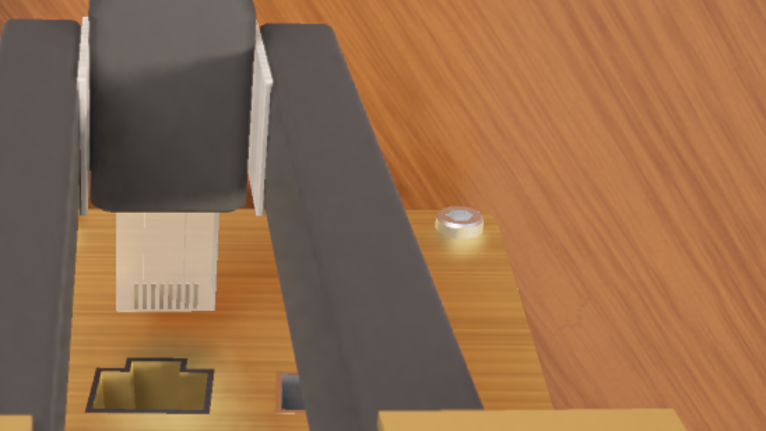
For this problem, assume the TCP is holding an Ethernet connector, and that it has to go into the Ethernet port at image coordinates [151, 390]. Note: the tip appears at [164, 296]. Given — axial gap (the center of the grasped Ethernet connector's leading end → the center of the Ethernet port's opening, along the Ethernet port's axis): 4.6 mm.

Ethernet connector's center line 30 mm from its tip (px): [170, 65]
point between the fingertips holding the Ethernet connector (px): [168, 82]
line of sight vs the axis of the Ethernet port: 55 deg
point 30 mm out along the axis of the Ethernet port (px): [136, 146]
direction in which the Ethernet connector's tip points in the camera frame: [-0.05, 0.88, 0.48]
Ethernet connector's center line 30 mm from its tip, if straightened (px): [152, 60]
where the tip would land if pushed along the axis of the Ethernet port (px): [166, 329]
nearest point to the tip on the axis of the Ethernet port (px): [149, 355]
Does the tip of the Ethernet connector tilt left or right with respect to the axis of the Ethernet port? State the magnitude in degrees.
left, 4 deg
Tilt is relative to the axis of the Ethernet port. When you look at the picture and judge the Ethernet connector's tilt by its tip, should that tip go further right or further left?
The tip should go further right.
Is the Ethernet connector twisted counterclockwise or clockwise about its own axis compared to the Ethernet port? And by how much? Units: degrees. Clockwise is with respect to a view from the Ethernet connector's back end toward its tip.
counterclockwise, 7 deg
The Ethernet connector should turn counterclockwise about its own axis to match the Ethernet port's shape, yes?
no
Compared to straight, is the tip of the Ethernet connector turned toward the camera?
No
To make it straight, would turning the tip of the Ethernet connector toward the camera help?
Yes
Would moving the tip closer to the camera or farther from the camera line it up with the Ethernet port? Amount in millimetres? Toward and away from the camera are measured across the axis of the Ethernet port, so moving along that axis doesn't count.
closer, 12.6 mm
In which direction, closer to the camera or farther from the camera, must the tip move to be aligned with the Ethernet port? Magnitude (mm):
closer, 12.6 mm
